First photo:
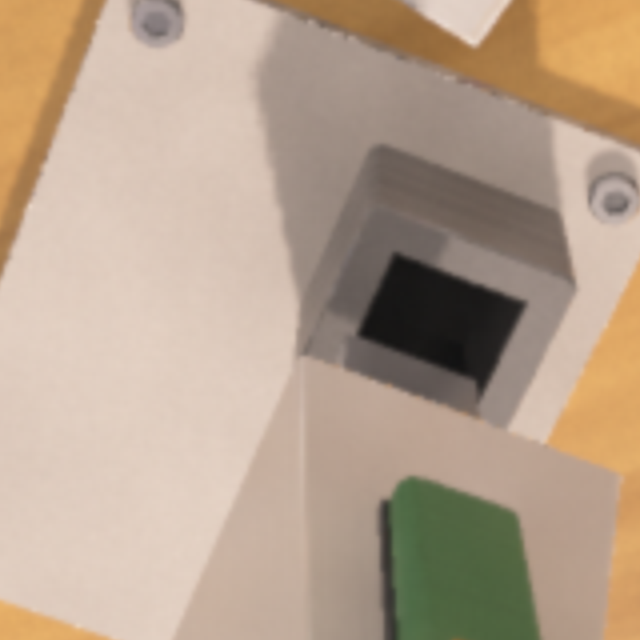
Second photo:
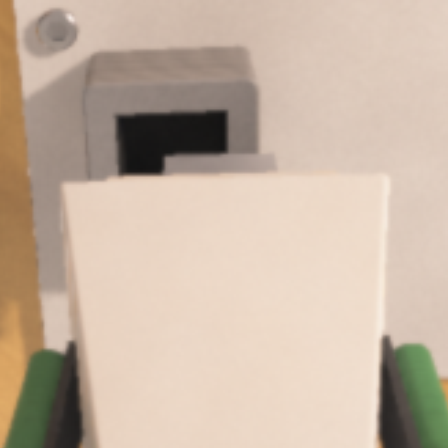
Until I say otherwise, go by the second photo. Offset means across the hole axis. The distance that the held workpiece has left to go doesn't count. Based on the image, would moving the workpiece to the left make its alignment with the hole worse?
No

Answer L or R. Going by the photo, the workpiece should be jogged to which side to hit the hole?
L

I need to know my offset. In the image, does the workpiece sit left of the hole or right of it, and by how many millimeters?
Right of it, 5.5 mm

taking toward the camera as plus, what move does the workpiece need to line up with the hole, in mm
+2.8 mm
